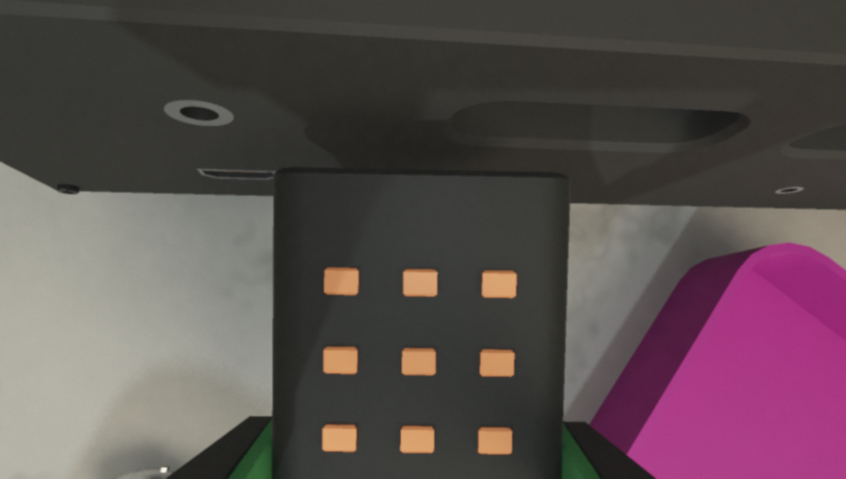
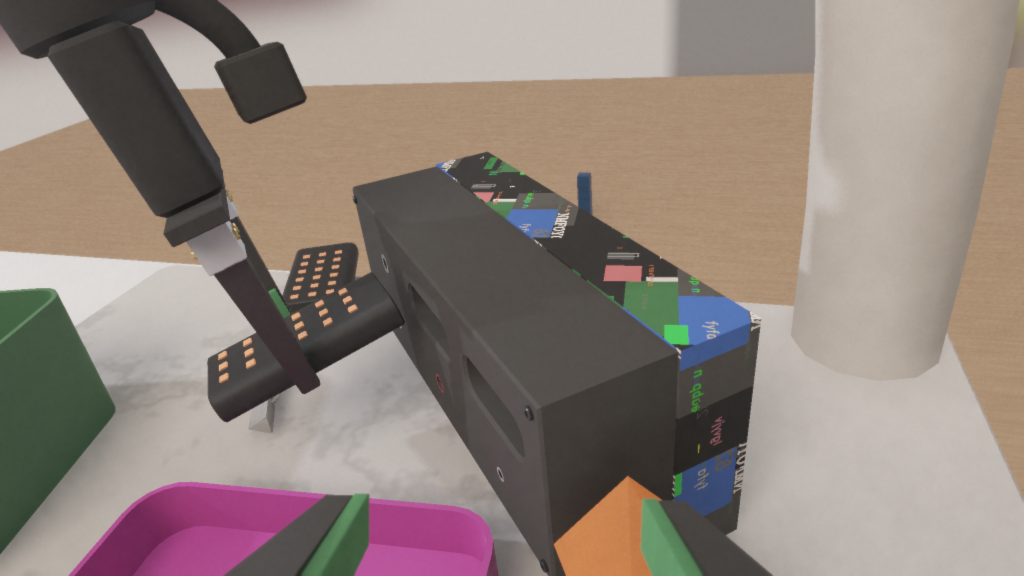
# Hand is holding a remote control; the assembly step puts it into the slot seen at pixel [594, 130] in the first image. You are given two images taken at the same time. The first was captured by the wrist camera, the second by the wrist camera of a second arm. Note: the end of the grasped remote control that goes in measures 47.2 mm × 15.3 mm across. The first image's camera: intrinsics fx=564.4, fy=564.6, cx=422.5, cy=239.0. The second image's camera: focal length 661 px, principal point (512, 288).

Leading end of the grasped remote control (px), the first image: (422, 172)
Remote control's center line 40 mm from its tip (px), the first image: (417, 414)
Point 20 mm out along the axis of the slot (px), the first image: (601, 243)
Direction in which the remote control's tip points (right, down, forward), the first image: [0.02, -1.00, -0.05]
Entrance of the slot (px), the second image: (428, 321)
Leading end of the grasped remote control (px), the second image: (388, 296)
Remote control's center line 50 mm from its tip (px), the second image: (289, 349)
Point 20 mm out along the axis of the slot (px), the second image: (384, 336)
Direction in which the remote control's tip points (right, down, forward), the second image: [0.85, -0.48, 0.22]
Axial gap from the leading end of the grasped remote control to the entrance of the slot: 8.9 mm
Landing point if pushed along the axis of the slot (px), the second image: (406, 290)
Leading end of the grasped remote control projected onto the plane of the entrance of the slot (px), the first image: (421, 120)
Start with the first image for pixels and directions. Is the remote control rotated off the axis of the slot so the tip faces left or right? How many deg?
Right, 3.6 degrees
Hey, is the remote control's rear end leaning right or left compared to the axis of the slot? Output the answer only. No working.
Left
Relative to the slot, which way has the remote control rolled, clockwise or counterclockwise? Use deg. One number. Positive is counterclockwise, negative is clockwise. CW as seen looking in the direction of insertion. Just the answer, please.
7.3
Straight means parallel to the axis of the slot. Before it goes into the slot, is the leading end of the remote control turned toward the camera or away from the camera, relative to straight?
toward
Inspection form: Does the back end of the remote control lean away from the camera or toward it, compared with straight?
The back end leans 12.4° away from the camera.
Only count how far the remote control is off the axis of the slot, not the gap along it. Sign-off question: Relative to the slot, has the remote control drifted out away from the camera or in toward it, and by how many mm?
In toward the camera, 9.7 mm
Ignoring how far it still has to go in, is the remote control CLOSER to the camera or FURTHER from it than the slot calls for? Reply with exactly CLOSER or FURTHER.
CLOSER
